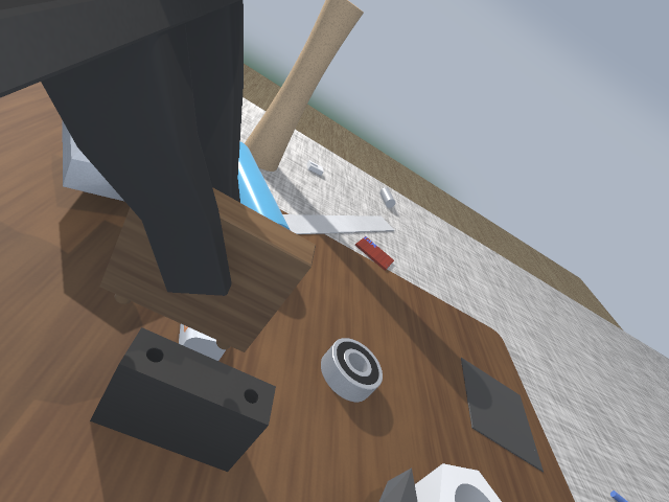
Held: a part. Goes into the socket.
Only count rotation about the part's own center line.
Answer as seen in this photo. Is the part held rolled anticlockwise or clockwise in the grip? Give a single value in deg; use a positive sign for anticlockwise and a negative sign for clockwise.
0
